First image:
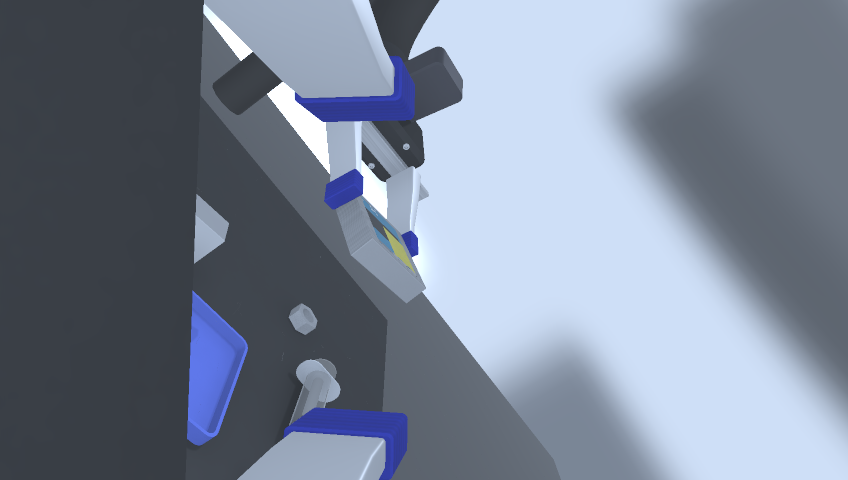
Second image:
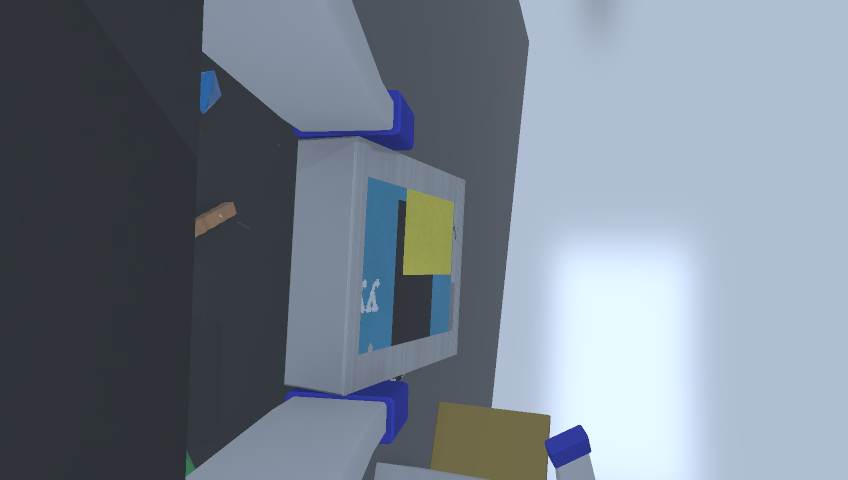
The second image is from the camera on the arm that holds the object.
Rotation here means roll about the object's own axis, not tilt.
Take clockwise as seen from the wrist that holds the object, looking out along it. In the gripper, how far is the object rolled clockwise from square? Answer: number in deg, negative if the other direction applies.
2

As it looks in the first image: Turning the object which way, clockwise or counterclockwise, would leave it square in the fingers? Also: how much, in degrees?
Clockwise, 2 degrees

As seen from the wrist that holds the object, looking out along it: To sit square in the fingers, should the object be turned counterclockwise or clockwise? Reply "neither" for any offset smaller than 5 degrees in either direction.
neither
